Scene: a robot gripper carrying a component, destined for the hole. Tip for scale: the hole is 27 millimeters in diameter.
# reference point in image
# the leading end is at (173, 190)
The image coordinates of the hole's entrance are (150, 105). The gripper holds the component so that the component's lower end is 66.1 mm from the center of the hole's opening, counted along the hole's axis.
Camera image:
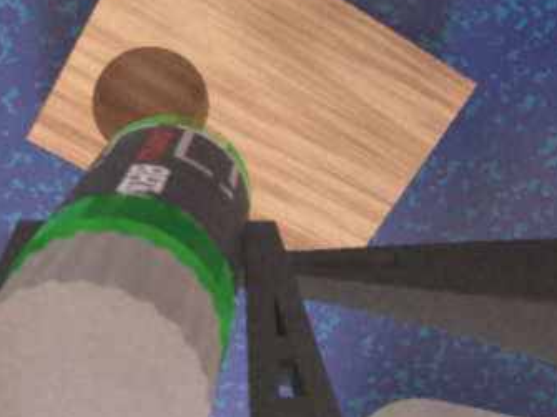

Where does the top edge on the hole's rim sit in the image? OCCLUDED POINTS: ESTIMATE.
(149, 46)
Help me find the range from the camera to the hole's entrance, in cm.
19.9 cm
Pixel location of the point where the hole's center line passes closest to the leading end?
(150, 199)
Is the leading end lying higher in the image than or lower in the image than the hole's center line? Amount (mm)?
Higher, 1.5 mm
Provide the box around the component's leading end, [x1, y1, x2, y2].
[107, 125, 239, 251]
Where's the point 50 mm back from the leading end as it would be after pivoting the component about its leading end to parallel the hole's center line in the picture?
(184, 343)
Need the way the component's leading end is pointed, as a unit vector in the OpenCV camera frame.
[0.10, -0.37, 0.92]
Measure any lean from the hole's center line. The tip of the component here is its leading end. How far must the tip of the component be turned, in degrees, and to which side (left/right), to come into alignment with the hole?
9 degrees, left
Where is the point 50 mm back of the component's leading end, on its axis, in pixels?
(106, 343)
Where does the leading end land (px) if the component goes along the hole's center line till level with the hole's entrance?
(166, 98)
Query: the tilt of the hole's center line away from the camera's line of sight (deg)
13°
